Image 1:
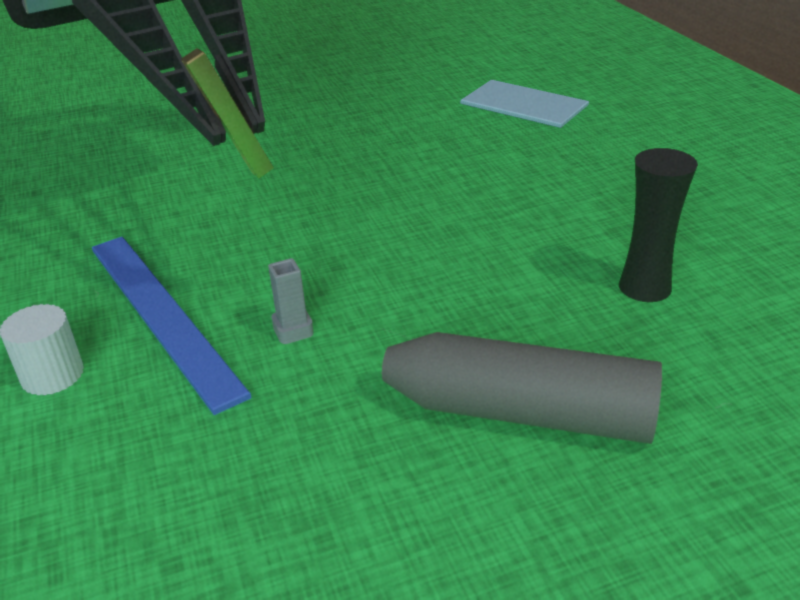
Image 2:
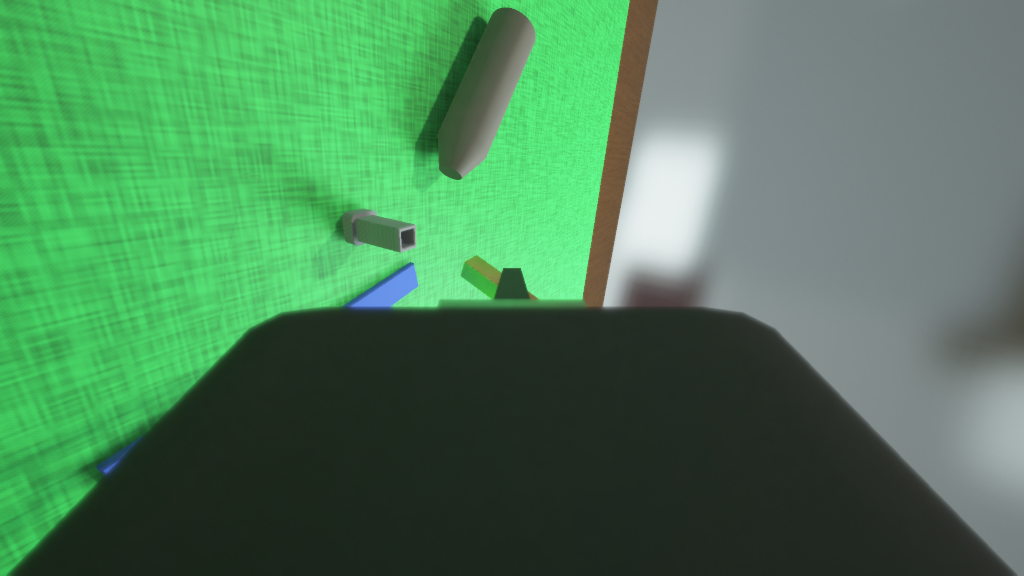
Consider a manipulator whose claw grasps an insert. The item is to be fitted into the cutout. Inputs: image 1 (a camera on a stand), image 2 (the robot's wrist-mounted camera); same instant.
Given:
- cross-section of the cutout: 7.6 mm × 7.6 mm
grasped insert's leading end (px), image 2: (468, 265)
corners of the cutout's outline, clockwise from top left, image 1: (272, 265), (290, 260), (296, 269), (278, 274)
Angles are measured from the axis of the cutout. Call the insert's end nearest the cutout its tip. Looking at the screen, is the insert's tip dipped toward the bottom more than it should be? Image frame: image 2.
No
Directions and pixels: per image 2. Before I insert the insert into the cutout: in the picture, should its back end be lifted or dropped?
Lifted
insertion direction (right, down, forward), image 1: [0.04, 0.80, 0.60]
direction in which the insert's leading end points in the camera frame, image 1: [0.37, 0.67, 0.65]
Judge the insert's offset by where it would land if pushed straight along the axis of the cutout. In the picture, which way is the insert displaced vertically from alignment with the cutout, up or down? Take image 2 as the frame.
Down
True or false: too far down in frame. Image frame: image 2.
True
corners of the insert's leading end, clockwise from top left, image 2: (464, 261), (475, 255), (471, 268), (460, 274)
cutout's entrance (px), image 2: (408, 238)
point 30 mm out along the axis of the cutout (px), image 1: (274, 202)
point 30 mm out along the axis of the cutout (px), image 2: (463, 252)
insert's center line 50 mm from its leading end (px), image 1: (195, 60)
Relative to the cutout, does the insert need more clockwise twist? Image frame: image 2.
Yes.
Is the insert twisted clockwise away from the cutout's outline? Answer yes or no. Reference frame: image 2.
No
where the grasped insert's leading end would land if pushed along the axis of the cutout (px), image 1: (275, 255)
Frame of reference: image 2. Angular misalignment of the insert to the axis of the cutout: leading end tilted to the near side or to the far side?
near side
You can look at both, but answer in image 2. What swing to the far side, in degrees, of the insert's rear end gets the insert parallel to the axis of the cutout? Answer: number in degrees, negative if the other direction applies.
-7
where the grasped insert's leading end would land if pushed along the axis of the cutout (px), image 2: (391, 244)
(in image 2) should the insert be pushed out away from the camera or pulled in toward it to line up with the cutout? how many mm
pushed out away from the camera, 9 mm
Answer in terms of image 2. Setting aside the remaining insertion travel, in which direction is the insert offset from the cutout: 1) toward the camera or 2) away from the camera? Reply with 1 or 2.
1
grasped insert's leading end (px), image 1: (263, 170)
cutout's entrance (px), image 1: (284, 267)
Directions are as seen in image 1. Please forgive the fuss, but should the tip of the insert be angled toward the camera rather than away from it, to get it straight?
Yes
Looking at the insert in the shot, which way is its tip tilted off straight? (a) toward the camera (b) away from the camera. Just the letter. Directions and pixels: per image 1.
b
